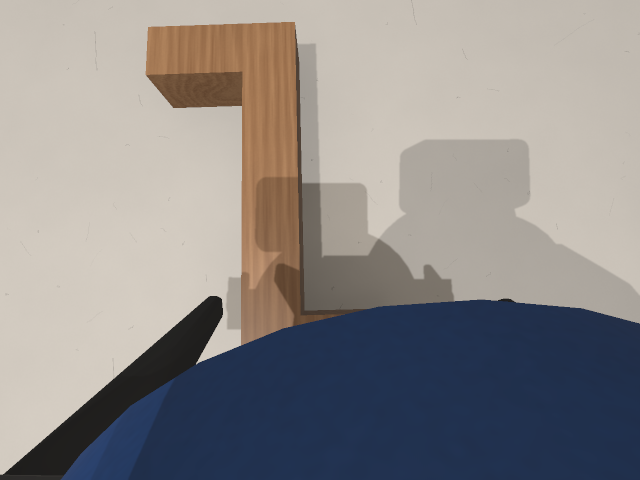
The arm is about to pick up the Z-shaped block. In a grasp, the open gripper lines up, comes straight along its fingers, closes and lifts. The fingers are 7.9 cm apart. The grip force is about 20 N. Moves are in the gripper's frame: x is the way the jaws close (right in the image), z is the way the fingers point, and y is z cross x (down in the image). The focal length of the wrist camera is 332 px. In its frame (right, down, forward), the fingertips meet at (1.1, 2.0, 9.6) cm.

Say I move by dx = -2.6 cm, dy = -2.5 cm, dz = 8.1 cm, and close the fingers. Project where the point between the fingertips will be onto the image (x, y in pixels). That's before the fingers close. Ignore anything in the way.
(292, 184)

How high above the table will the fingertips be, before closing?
0.7 cm

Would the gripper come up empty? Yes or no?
No
